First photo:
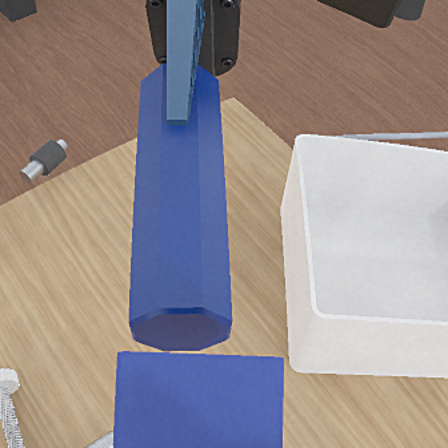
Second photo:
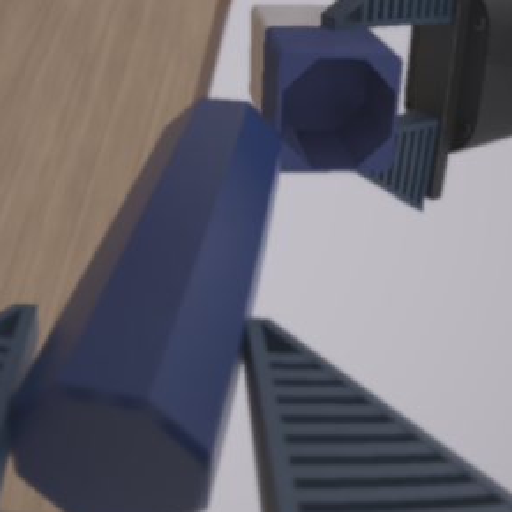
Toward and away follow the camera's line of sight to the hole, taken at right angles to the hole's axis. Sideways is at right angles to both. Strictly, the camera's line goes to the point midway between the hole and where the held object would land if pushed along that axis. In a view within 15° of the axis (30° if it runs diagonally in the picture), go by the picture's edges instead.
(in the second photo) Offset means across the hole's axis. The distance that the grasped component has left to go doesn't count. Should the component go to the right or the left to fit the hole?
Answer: It should go to the right.
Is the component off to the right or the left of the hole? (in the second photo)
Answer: It's off to the left.
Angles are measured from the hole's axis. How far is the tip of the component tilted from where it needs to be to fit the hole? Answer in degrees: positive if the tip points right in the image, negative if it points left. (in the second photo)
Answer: +13°
